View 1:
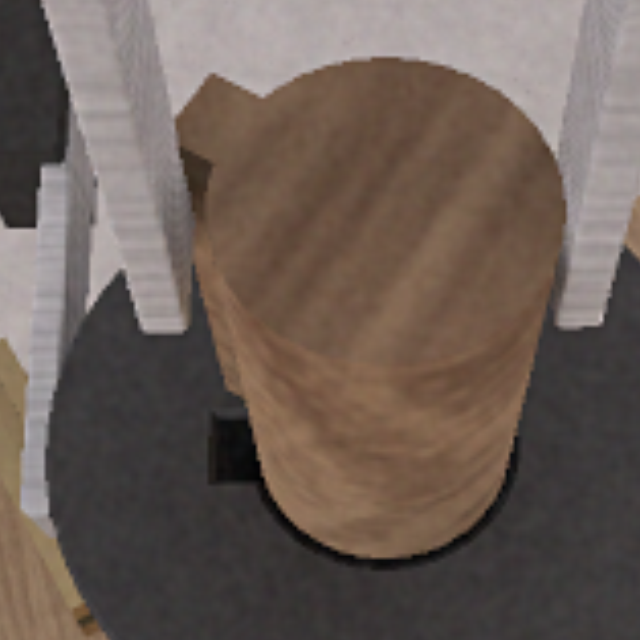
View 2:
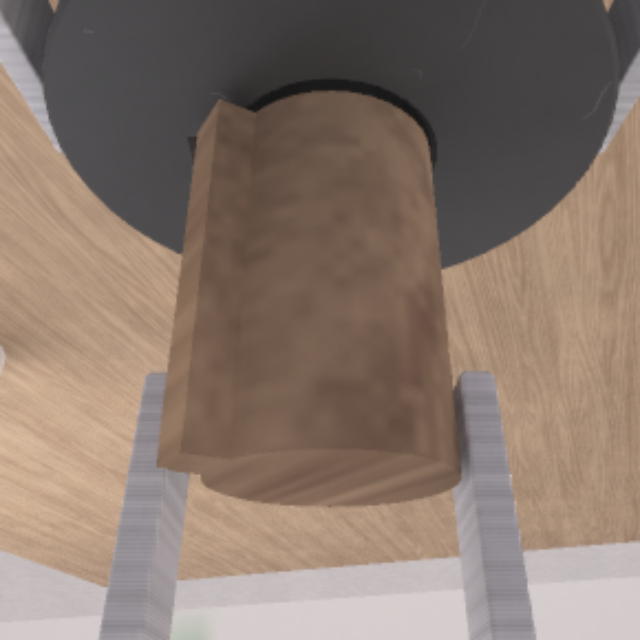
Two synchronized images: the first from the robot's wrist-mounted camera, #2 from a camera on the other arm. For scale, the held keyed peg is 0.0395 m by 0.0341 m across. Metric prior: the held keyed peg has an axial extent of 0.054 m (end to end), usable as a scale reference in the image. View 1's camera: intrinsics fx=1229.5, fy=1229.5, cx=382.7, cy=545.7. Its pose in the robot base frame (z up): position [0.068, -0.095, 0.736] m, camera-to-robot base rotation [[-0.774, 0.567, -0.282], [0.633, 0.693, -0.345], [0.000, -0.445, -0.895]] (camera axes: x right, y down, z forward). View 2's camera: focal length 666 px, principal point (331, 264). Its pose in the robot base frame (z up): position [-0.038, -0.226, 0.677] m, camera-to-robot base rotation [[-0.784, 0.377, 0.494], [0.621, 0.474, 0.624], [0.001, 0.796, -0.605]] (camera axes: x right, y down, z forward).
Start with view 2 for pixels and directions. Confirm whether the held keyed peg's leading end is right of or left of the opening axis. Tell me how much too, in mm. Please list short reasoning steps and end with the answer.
Leading end at (330, 162), opening at (330, 160)
Gap along the axis ≈ 0.8 mm
Pushed straight in, it lands at (330, 159)
Its miss has a component of 0.0 px right
Scale that way ≈ 5.77 px/mm
Offset = 0.0 / 5.77 = 0.0 mm
Answer: 0.0 mm
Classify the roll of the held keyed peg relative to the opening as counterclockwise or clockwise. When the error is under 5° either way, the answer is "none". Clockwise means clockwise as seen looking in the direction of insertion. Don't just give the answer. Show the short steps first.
Across its leading end, its midline runs from (224, 122) to (421, 197)
Matched to the opening, that would run from (216, 162) to (444, 162)
So it's rolled about 31° clockwise
Answer: clockwise
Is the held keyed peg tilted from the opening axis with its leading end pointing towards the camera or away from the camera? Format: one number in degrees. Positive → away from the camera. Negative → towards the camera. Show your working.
Leading end at (330, 162)
50 mm back along its center line: (331, 454)
If it were straight, that would be at (330, 450)
The difference has a component of 4.1 px away from the camera
At about 2.21 px/mm, that's 4.1 / 2.21 = 1.9 mm
Its tail end leans asin(1.9 / 50) = 2° that way, so its leading end points towards the camera
Answer: -2
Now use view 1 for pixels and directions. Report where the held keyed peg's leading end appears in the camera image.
(384, 439)
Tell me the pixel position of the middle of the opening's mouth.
(384, 443)
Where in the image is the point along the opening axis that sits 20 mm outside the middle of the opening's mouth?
(384, 370)
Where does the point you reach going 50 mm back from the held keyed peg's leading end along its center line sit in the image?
(385, 226)
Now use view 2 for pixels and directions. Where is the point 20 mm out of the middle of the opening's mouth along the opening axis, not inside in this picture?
(330, 256)
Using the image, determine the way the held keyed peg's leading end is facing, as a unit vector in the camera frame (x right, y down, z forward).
[0.00, -0.86, 0.50]
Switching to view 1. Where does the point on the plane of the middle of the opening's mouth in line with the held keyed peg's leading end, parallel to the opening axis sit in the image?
(384, 442)
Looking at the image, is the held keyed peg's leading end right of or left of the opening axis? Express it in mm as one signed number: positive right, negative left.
0.0
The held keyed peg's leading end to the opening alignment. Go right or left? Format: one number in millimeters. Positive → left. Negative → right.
0.0
